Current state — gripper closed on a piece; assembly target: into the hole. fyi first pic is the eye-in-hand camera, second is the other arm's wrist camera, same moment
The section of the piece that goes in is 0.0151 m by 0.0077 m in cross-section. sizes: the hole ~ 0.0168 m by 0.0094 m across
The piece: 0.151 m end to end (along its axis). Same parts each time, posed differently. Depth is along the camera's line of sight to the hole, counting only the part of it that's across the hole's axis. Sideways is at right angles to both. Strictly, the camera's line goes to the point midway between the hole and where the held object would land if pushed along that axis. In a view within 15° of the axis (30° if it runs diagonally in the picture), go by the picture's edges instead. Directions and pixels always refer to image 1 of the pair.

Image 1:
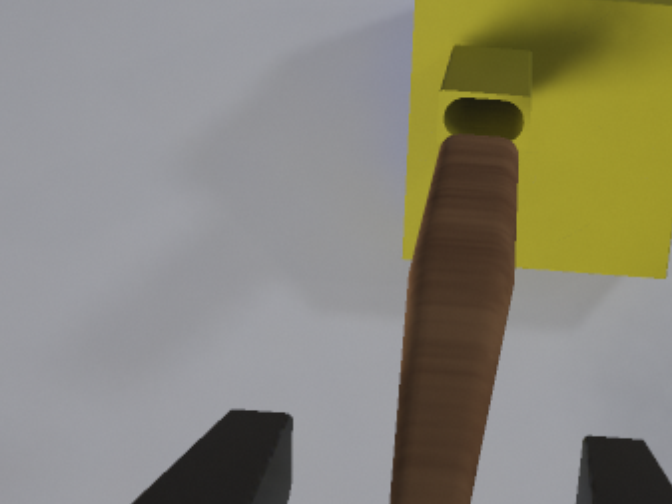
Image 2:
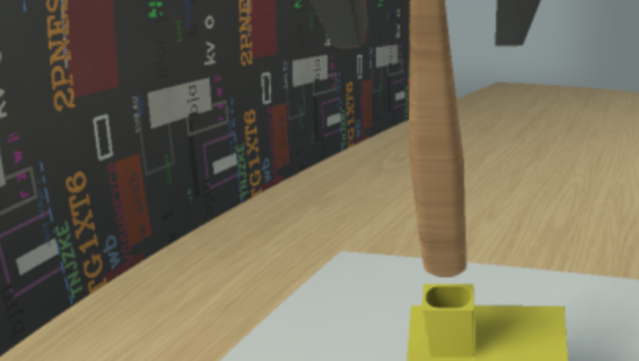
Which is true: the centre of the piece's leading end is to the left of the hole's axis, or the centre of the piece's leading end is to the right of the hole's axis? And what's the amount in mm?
0.0 mm

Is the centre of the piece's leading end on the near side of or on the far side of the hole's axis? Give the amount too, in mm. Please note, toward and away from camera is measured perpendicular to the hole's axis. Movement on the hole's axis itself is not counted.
0.0 mm

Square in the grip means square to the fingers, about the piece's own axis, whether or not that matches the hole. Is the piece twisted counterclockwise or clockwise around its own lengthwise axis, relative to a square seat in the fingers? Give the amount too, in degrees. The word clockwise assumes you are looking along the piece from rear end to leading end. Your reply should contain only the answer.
0°

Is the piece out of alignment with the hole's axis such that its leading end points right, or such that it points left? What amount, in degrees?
0°

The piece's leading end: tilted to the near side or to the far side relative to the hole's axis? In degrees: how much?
0°
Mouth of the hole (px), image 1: (483, 120)

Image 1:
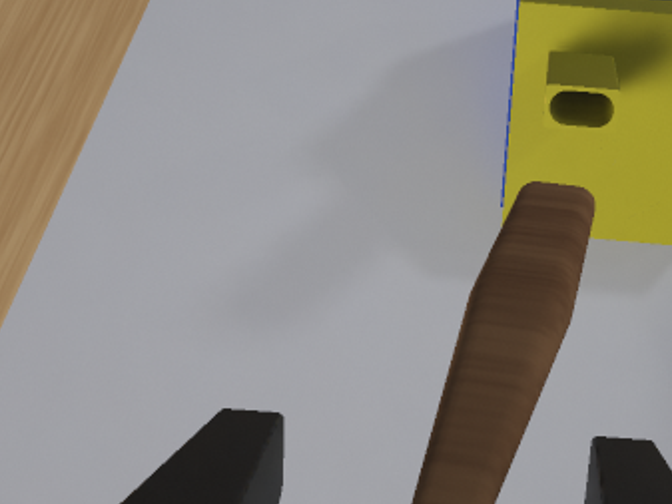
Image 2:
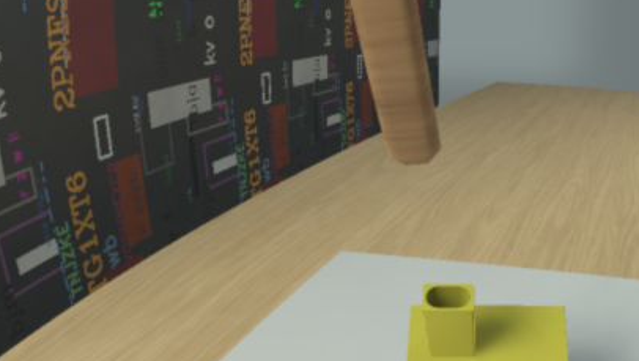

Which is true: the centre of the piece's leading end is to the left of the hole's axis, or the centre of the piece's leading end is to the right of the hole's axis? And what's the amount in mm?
5.6 mm left

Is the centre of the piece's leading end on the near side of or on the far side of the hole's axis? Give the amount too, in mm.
2.6 mm to the near side

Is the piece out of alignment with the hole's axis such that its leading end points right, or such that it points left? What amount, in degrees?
5° right

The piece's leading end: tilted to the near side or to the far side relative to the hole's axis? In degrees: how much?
4° to the far side
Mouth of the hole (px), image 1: (581, 109)

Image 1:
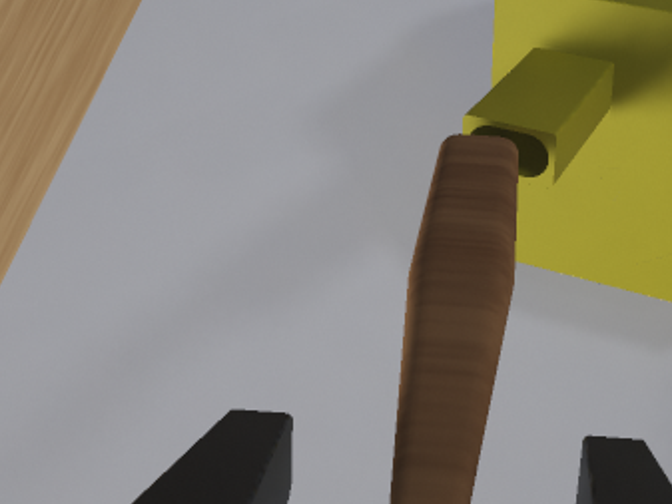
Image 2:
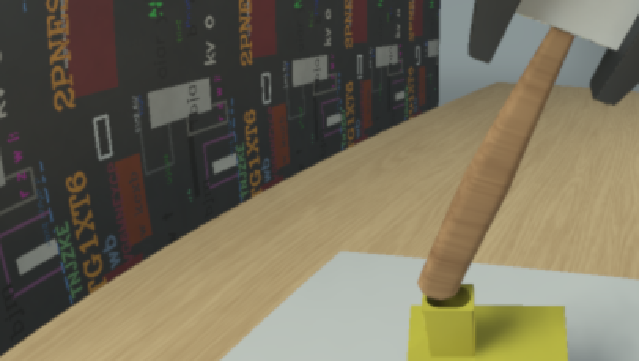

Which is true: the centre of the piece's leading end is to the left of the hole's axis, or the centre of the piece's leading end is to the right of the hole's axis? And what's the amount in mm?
4.5 mm left

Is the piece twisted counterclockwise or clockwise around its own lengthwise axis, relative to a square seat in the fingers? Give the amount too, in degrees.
0°

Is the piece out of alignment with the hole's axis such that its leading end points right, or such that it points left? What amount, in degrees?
12° left

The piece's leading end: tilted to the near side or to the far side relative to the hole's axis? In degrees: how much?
18° to the far side
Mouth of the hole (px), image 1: (507, 151)

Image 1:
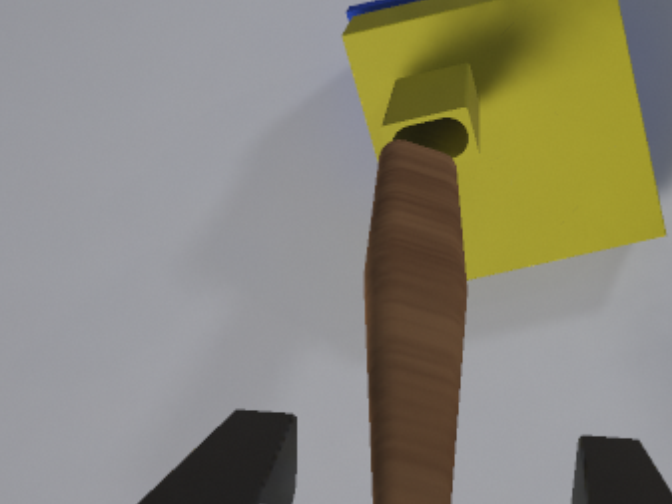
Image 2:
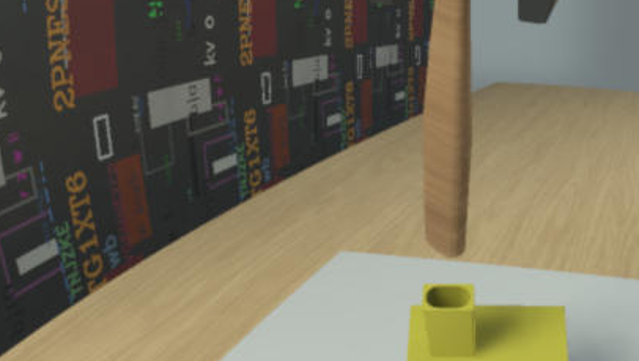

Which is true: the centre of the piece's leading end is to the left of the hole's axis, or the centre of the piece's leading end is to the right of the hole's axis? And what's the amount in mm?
1.9 mm left

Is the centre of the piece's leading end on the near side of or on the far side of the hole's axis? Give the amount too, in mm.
4.3 mm to the near side

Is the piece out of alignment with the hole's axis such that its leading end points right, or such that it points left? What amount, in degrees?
3° left

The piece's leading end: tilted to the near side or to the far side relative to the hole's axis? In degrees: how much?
1° to the far side
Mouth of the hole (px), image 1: (430, 142)

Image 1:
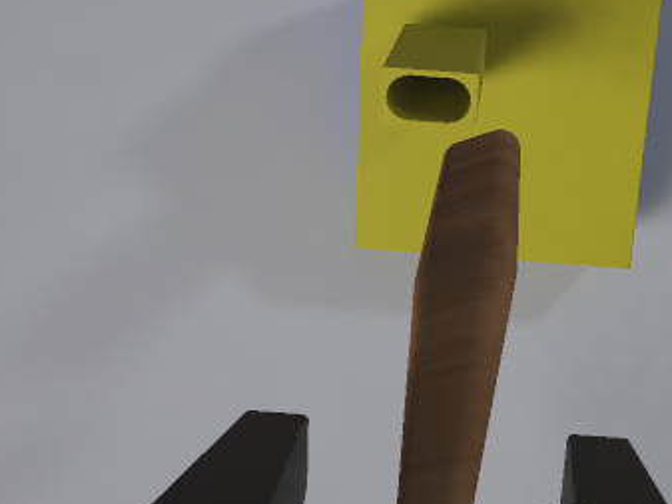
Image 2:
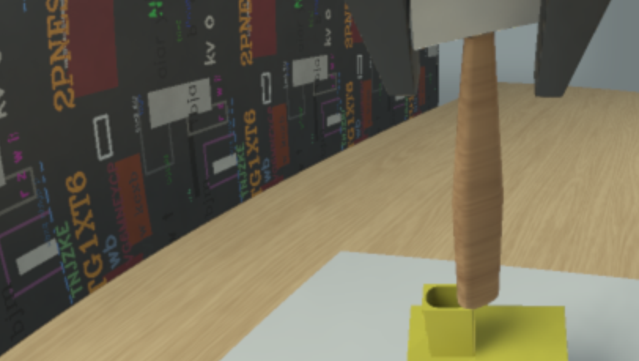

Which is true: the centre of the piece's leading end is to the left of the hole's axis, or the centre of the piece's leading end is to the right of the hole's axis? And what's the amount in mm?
12.4 mm right

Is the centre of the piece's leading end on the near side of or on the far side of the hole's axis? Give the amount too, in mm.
4.8 mm to the far side

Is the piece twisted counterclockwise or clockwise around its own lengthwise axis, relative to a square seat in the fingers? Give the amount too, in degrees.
24° counterclockwise

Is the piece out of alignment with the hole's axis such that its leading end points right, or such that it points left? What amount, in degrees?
0°

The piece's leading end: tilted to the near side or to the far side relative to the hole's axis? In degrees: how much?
0°
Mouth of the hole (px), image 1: (428, 99)

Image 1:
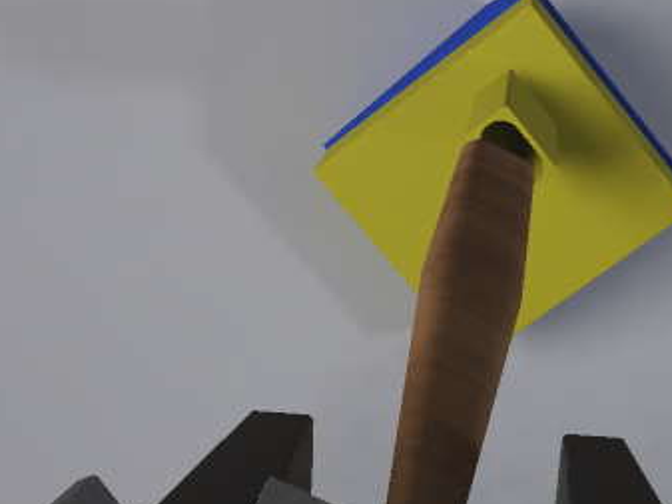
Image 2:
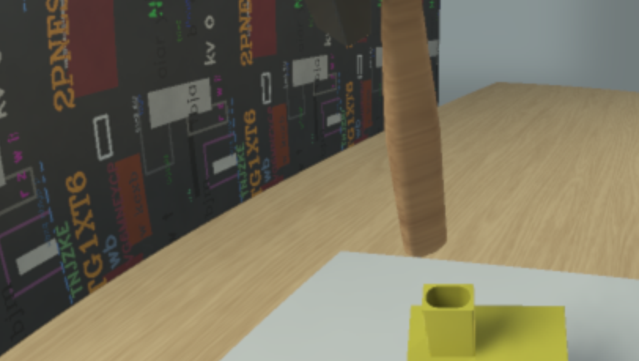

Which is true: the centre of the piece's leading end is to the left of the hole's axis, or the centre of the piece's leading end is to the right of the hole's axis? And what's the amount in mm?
2.5 mm left

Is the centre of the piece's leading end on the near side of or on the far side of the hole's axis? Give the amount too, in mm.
6.3 mm to the near side

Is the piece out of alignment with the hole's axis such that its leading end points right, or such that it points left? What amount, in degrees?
1° right

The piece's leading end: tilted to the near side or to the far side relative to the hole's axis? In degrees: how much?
2° to the near side
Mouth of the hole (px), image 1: (511, 154)
